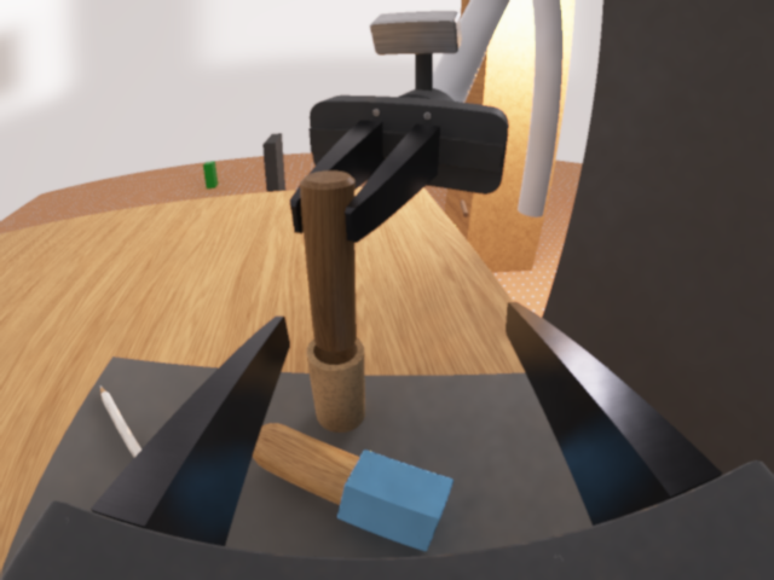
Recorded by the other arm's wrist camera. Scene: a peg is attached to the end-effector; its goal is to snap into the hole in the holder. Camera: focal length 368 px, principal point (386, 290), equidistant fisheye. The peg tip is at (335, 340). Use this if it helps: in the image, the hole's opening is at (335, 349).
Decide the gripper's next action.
It's lined up and straight, so slide it straight in.
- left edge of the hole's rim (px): (313, 350)
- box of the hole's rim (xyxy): [313, 335, 357, 365]
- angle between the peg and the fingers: 84 degrees
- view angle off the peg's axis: 49 degrees
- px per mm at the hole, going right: 1.9
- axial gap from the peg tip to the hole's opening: 6.2 mm
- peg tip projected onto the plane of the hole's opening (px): (336, 349)
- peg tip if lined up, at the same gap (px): (334, 340)
